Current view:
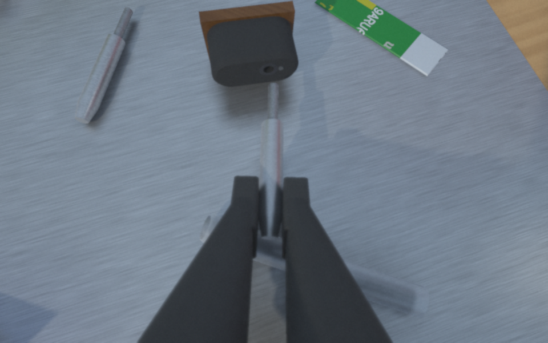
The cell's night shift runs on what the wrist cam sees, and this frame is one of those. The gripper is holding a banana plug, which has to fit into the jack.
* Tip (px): [273, 84]
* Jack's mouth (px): [268, 69]
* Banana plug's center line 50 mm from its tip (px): [270, 208]
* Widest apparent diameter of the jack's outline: 11 px
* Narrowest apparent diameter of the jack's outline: 7 px
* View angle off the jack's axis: 55 degrees
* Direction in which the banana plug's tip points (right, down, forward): [0.02, -0.92, 0.39]
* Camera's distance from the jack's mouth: 14.0 cm
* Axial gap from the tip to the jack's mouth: 7.5 mm
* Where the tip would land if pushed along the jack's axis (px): [270, 68]
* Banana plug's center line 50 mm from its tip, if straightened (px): [298, 208]
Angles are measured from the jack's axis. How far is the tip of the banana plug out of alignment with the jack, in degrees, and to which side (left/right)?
10 degrees, right
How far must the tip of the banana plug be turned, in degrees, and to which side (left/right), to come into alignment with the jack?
10 degrees, left
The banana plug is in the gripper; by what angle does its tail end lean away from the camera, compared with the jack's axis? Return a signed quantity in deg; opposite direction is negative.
-5
